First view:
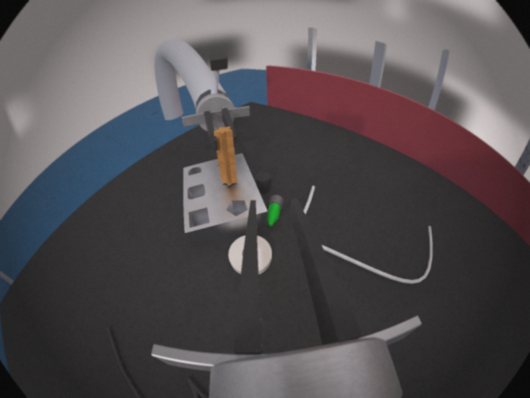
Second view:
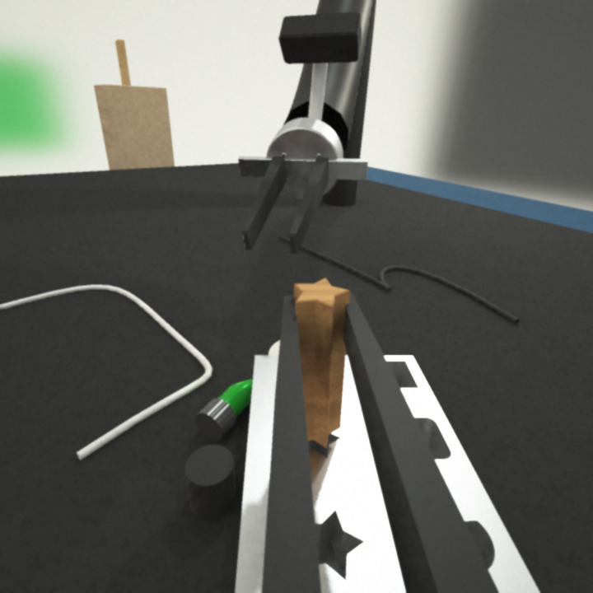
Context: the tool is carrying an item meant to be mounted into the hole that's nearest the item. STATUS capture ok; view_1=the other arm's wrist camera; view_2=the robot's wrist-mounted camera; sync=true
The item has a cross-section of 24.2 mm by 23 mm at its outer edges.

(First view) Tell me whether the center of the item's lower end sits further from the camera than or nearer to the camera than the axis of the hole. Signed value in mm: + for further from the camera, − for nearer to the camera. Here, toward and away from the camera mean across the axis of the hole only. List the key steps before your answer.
The first view: tip at [230, 181], hole at [230, 182]
The second view: tip at [316, 429], hole at [316, 438]
Let g be the gap along the axis, d the offset away from the first view's camera, and s the offset to the right in the first view
s ≈ 0.4 mm
In the first view it looks 2.3 mm out along the axis: 0.76 g + 0.65 d = 2.3
In the second view it looks 4.1 mm out along the axis: 0.67 g - 0.74 d - 0.09 s = 4.1
Solving: g = 4.4 mm, d = -1.6 mm
So: -1.6
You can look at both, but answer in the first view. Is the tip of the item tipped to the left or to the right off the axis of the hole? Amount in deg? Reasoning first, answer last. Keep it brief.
Tip at [230, 181]
50 mm back along its center line: [226, 152]
If it were straight, that would be at [224, 153]
The difference has a component of 1.9 px to the right
At about 0.73 px/mm, that's 1.9 / 0.73 = 2.6 mm
Its back end leans asin(2.6 / 50) = 3° that way, so its tip points to the left
So: 3° left
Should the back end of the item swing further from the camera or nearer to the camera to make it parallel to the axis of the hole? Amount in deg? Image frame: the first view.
3° nearer
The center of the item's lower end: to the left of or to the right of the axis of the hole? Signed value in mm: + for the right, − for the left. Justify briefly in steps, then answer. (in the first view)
Tip at [230, 181], hole at [230, 182]
Gap along the axis ≈ 4.4 mm
Pushed straight in, it lands at [230, 183]
Its miss has a component of 0.2 px to the right
Scale that way ≈ 0.65 px/mm
Offset = 0.2 / 0.65 = 0.3 mm
So: 0.3
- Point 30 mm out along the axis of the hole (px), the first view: [226, 167]
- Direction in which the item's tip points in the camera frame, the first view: [0.00, 0.72, 0.69]
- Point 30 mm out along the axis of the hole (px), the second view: [320, 394]
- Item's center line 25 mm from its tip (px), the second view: [317, 395]
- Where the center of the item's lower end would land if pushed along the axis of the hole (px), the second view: [316, 435]
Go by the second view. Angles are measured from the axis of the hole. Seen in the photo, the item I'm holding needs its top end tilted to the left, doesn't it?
No
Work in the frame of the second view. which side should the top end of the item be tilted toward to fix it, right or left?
right
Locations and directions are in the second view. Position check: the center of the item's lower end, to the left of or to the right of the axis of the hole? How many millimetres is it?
0.5 mm left
